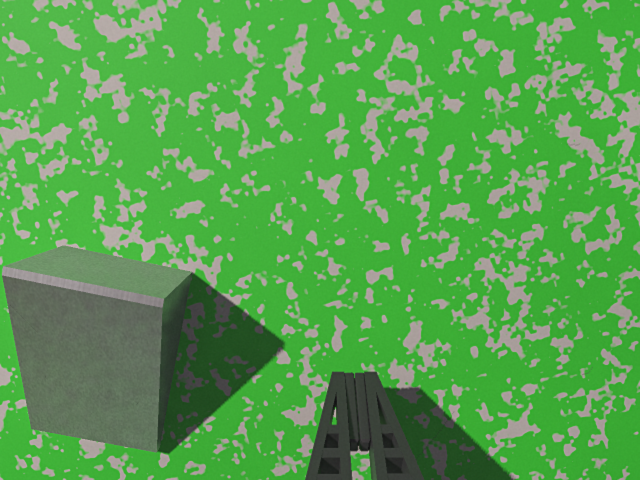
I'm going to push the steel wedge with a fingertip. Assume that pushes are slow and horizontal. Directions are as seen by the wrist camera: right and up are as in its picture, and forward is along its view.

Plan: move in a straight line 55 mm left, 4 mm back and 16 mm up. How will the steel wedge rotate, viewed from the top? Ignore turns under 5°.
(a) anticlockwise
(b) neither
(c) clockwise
a

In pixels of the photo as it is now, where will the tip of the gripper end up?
(126, 313)
